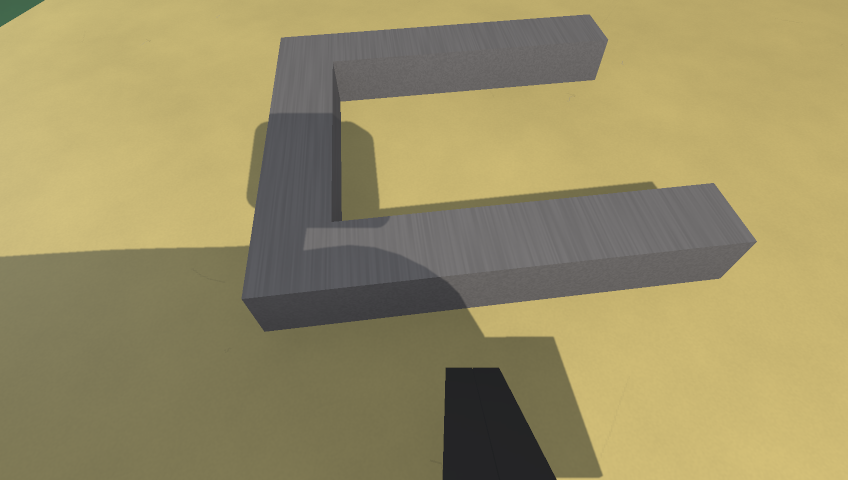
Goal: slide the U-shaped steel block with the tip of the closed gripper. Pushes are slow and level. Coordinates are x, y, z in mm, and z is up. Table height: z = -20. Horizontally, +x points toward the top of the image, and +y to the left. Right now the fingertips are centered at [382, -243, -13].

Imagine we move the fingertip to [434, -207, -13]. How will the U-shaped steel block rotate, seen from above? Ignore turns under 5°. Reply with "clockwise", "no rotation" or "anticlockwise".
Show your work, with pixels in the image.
The push goes from [471, 388] to [348, 226].
In the image, it goes mostly up.
The center of mass is at [426, 140]. Projected to the push's height, it's at [426, 146].
The push's line passes left of the center of mass.
Pushing up, left of the center of mass, turns it clockwise.
Answer: clockwise
